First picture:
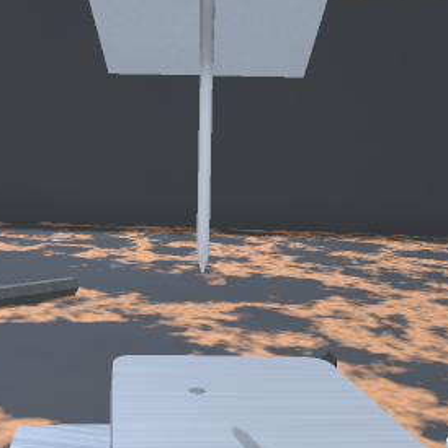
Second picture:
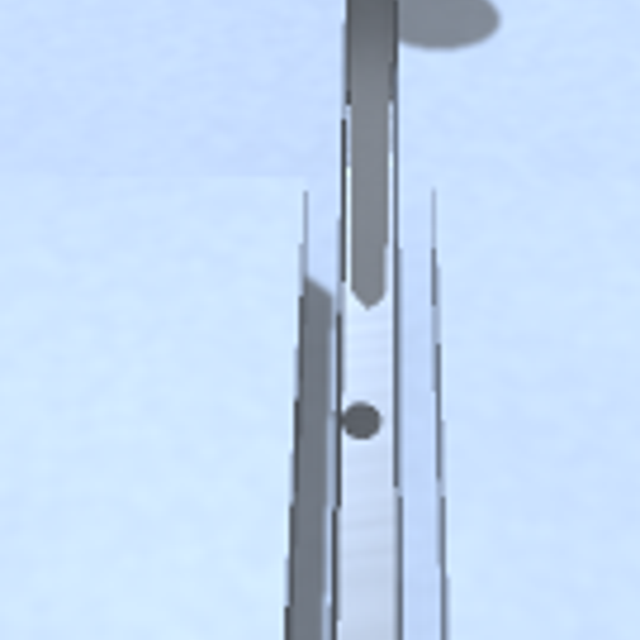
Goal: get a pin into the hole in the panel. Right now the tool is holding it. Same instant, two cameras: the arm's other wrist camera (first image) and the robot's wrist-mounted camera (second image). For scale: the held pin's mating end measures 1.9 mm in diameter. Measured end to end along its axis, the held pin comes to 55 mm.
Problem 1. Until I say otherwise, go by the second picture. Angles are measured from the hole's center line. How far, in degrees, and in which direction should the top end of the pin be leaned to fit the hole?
2° to the right

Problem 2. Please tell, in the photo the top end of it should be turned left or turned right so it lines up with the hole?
right

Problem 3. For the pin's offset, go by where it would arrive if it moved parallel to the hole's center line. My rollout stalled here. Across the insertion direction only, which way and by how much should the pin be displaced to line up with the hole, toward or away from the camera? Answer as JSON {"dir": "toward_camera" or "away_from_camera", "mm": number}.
{"dir": "away_from_camera", "mm": 0.7}

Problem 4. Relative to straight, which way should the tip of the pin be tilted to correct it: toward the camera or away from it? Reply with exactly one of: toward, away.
toward

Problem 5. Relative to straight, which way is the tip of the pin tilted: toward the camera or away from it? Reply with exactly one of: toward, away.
away

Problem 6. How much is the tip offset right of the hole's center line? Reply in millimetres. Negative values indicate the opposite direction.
-0.3

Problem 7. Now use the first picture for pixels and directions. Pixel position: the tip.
[202, 273]

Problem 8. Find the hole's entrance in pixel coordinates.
[197, 390]

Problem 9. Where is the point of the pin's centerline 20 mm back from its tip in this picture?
[204, 144]

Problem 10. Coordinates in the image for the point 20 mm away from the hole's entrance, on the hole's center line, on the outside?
[205, 257]

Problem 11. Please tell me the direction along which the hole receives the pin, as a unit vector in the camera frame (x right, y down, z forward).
[-0.06, 0.99, -0.11]

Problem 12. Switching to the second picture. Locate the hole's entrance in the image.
[361, 421]

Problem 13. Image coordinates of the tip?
[368, 307]

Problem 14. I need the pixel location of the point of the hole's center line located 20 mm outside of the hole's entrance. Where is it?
[376, 278]

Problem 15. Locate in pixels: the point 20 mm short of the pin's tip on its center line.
[370, 153]

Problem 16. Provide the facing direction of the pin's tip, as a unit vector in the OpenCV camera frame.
[0.00, 0.49, 0.87]

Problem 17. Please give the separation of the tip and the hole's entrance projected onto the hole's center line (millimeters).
17.8

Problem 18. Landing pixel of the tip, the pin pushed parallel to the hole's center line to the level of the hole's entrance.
[355, 430]

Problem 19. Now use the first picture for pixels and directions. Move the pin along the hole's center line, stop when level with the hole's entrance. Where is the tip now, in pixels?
[195, 392]
